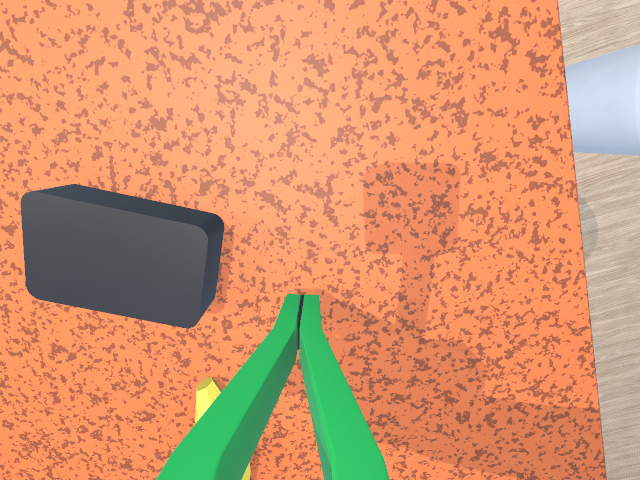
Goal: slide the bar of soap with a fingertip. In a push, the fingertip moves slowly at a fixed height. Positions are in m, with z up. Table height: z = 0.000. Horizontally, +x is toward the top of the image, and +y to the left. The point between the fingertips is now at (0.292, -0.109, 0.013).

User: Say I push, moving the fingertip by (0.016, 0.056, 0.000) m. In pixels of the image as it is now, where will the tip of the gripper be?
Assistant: (183, 277)

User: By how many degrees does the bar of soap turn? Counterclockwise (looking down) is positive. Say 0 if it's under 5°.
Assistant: 0
